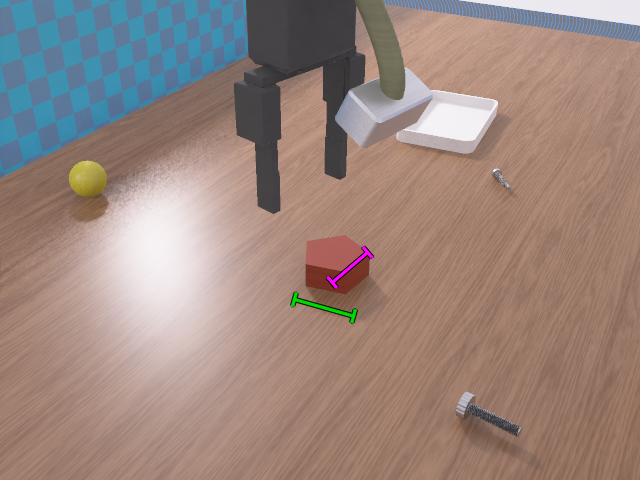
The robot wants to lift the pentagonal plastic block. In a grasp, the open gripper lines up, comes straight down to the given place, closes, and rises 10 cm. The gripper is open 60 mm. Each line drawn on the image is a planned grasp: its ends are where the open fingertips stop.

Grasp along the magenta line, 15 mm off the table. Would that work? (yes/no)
yes
